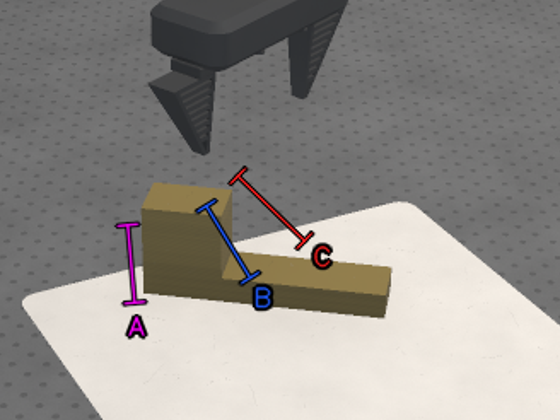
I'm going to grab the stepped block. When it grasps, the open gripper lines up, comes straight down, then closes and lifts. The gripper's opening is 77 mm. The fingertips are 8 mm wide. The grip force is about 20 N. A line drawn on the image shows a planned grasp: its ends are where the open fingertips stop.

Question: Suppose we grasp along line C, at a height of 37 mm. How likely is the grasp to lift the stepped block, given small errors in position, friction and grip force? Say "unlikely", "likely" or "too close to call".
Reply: unlikely
